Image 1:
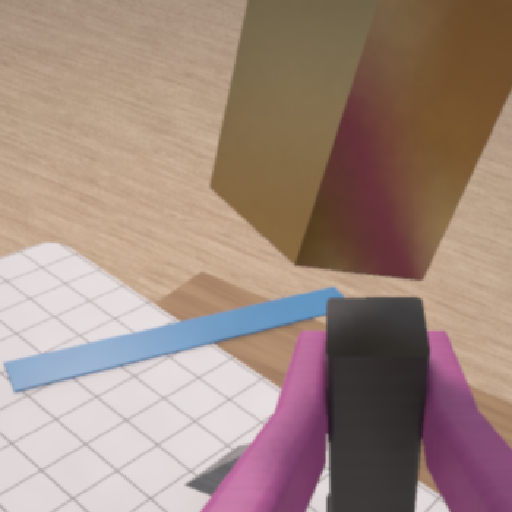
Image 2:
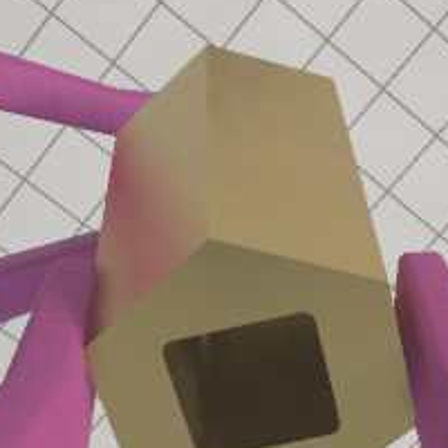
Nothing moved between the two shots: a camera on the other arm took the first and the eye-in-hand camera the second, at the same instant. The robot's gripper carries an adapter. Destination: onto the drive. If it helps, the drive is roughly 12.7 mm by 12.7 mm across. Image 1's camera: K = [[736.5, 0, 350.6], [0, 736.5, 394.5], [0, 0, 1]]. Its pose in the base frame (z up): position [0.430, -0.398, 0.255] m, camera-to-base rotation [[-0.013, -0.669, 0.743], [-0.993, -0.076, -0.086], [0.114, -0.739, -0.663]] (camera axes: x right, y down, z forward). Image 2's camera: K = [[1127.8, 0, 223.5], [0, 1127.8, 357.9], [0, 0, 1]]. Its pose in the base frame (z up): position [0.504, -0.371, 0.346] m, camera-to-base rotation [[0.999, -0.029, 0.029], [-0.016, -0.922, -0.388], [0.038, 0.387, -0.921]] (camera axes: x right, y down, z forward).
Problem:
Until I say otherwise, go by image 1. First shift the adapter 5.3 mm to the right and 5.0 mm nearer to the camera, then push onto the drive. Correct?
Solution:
No. Swing the adapter's rear end 17.7 degrees to the left, pivoting on its leading end. Twist it 13.7 degrees clockwise, as seen from its rear end. Then make that move, and push it straight on.
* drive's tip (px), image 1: [376, 325]
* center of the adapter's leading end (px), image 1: [333, 208]
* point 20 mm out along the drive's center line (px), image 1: [380, 176]
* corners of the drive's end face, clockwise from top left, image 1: [326, 297], [422, 296], [431, 356], [325, 357]
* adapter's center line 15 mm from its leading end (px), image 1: [374, 87]
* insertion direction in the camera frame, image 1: [0.00, 0.75, 0.66]
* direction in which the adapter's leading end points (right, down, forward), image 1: [-0.31, 0.69, 0.65]
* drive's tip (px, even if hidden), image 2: [195, 191]
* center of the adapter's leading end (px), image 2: [238, 162]
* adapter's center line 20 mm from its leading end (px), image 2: [244, 242]
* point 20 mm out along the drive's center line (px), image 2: [198, 215]
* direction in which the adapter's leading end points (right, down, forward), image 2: [-0.02, -0.56, 0.83]
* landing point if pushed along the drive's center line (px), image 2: [233, 151]
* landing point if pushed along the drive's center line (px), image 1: [335, 302]

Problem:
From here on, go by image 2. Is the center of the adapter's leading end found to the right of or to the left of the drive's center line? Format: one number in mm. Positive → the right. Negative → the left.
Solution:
+5.0

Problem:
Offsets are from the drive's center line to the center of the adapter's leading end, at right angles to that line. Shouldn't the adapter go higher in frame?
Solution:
No

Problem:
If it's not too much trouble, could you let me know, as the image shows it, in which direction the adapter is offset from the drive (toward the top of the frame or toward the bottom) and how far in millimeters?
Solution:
Toward the top of the frame, 5.3 mm

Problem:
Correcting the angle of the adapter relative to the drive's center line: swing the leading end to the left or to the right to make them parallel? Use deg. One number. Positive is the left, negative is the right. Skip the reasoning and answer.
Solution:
+1.5
